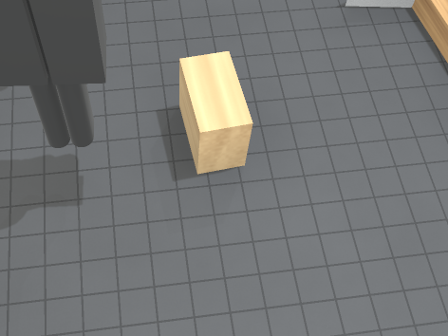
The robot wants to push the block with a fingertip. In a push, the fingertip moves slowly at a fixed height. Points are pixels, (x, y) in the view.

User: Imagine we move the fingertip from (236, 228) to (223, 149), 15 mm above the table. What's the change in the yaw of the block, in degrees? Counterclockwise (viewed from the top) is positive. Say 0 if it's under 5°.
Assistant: 0
